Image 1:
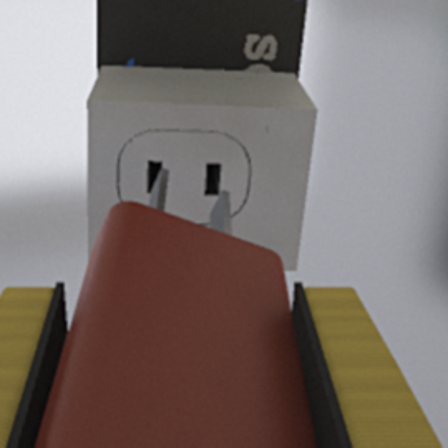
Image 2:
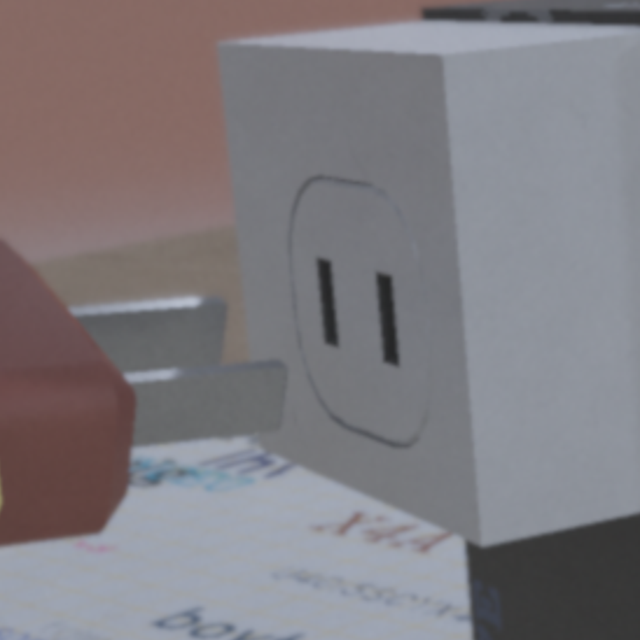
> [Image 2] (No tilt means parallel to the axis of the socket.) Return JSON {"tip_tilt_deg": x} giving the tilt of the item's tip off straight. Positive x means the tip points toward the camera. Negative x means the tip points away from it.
{"tip_tilt_deg": -4}
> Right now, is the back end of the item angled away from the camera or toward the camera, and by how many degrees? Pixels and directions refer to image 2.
Toward the camera, 4 degrees
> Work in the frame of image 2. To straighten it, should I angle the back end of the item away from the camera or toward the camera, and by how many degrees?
Away from the camera, 4 degrees
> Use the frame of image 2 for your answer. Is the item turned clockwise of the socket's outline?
Yes.
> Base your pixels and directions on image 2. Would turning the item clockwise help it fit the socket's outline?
No.
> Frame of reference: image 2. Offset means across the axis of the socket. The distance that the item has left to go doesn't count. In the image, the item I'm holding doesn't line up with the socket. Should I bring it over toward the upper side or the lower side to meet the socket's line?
upper
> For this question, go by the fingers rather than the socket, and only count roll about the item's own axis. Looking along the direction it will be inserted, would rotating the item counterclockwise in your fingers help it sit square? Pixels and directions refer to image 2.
Yes
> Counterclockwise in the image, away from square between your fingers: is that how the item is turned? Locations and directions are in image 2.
No
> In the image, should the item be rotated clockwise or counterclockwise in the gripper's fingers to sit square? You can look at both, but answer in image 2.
counterclockwise
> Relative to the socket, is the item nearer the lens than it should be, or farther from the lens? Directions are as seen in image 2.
Farther
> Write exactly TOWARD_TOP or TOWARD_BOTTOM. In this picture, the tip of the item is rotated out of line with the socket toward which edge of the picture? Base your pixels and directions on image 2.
TOWARD_BOTTOM
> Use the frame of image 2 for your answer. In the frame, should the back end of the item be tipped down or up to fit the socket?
down
